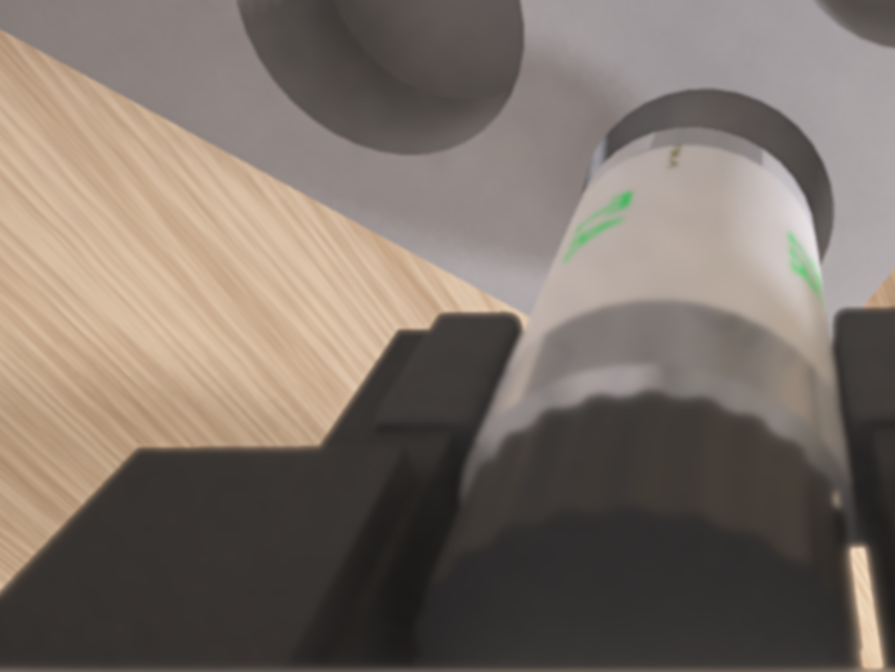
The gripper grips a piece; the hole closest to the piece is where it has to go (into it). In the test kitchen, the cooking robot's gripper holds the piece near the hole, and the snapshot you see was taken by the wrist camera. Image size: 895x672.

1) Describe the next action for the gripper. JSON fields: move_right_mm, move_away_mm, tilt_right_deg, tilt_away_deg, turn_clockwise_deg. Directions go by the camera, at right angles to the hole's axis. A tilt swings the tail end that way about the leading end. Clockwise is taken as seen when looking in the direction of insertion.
{"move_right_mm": 1.3, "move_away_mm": 1.5, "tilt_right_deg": 0, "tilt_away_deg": 0, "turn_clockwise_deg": 0}
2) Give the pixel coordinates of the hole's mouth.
(707, 217)
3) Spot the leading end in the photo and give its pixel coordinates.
(695, 240)
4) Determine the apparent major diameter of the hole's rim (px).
253
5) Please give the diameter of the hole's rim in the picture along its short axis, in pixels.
237
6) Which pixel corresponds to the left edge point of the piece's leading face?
(592, 227)
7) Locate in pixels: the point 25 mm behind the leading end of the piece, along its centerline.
(683, 335)
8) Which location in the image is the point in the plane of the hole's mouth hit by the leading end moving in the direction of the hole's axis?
(699, 207)
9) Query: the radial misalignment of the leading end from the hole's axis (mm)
2.0
